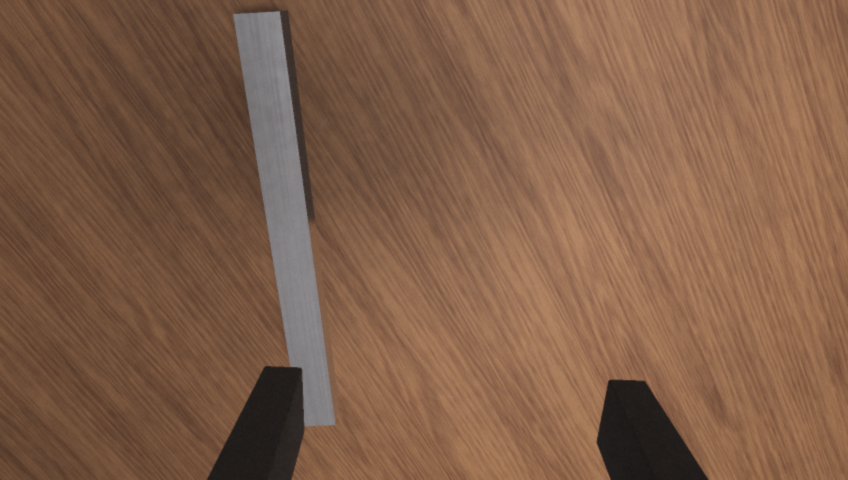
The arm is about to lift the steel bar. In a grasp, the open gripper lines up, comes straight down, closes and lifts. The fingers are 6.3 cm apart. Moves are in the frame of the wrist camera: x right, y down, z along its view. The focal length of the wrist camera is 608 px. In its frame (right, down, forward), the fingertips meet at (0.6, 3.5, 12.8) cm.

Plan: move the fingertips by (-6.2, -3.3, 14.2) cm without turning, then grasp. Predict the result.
It's held firmly, and lifts cleanly.

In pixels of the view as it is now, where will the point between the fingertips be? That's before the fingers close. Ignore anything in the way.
(297, 245)
